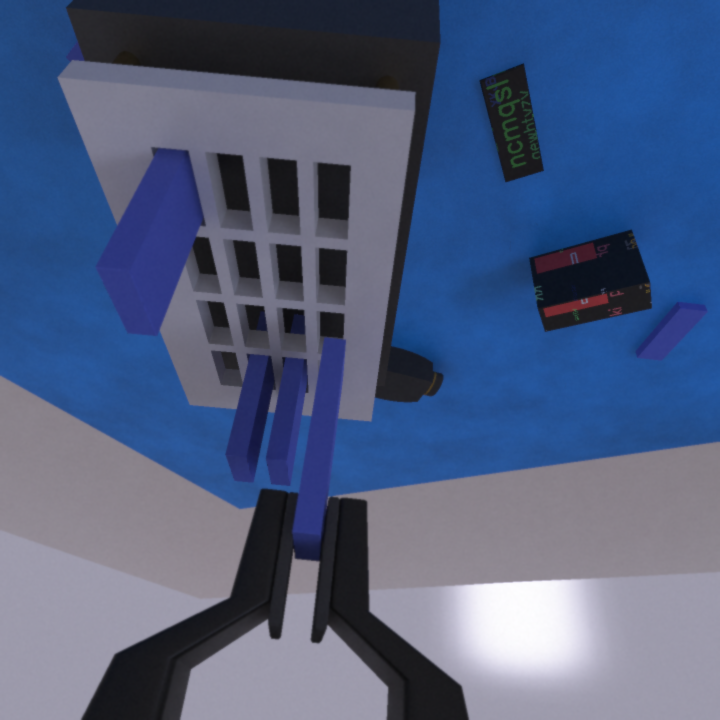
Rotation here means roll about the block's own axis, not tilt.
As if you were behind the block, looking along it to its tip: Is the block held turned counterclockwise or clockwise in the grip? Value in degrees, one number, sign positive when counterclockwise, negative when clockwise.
3
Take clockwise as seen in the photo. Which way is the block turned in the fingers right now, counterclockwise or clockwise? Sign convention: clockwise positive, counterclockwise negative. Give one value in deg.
-3
